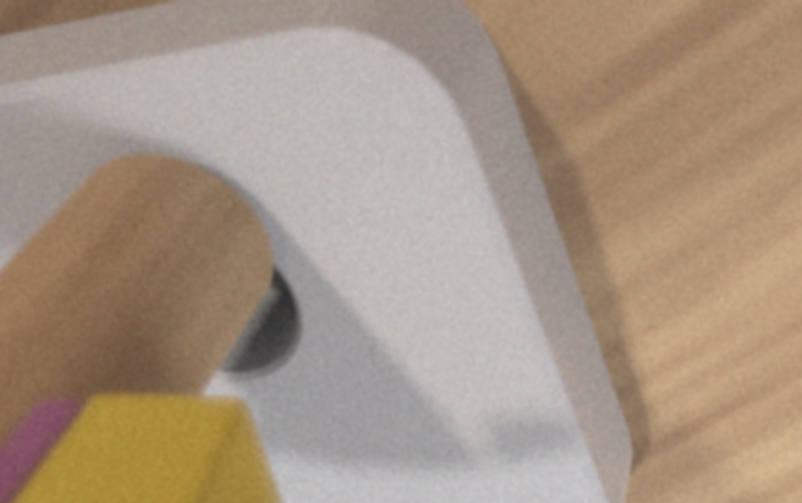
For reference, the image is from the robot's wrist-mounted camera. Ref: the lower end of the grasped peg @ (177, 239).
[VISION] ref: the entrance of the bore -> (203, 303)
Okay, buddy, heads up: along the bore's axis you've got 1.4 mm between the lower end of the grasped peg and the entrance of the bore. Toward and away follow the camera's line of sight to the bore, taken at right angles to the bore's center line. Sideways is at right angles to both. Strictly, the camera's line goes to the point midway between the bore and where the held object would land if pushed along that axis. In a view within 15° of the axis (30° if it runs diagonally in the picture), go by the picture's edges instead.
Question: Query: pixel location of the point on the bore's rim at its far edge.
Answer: (162, 356)

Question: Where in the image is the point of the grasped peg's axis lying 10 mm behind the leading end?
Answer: (118, 317)

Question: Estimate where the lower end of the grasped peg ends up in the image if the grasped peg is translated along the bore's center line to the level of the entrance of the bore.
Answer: (185, 230)

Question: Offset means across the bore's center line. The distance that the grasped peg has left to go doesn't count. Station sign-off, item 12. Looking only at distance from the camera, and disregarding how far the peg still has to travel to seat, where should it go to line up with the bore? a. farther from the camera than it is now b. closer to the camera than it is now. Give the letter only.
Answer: a

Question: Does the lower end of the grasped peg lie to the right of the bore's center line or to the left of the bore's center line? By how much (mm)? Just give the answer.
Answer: 3.7 mm left

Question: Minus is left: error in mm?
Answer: -3.7 mm
